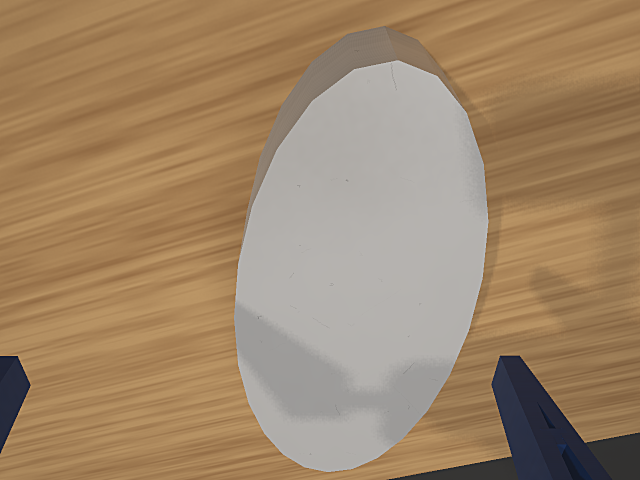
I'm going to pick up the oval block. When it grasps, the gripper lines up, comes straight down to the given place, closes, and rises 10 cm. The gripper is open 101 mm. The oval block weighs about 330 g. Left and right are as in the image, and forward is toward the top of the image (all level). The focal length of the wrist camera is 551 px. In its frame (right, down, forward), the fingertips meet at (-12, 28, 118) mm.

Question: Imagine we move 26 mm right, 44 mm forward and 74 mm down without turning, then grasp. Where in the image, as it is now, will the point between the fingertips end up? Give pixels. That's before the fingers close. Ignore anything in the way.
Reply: (363, 55)

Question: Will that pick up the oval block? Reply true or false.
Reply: false
